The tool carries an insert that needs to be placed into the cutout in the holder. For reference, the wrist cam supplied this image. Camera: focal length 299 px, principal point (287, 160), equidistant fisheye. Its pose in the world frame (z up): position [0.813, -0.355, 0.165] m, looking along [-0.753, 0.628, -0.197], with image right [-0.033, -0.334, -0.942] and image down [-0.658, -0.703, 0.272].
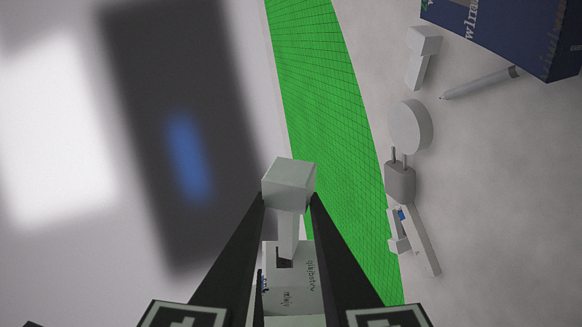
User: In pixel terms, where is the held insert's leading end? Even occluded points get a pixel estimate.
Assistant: (288, 250)
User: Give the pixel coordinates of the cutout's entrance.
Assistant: (284, 256)
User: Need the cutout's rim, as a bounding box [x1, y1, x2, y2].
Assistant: [275, 246, 293, 268]
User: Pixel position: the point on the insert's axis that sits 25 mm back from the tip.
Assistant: (289, 215)
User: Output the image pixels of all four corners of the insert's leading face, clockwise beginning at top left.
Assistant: (287, 240), (296, 243), (290, 259), (280, 257)
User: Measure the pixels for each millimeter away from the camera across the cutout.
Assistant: 1.5
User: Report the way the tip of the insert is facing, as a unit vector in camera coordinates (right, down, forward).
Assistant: [-0.01, 0.85, 0.53]
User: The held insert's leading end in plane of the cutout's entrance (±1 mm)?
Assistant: yes
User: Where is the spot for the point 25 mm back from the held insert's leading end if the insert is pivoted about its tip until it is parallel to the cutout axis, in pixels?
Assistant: (289, 215)
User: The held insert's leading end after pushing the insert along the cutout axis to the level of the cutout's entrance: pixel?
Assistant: (288, 250)
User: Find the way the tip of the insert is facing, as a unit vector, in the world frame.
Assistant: [-0.96, -0.26, 0.13]
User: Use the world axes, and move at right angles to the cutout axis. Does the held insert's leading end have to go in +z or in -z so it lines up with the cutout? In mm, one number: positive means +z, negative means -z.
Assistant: +4
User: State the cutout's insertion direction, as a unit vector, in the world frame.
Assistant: [-0.96, -0.26, 0.13]
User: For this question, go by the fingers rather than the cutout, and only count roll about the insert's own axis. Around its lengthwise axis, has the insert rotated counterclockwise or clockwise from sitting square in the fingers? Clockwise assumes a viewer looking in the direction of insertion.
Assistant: clockwise
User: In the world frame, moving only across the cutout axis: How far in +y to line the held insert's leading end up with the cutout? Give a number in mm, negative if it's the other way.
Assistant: -3
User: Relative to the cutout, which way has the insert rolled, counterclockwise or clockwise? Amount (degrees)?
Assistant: 19° clockwise
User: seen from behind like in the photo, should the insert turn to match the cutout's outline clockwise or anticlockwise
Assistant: anticlockwise
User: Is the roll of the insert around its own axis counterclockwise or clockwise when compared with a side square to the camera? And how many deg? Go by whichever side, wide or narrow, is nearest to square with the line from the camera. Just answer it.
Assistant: 16° clockwise
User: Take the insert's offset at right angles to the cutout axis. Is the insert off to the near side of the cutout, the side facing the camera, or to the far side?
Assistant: far
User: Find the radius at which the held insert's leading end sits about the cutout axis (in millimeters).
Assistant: 5
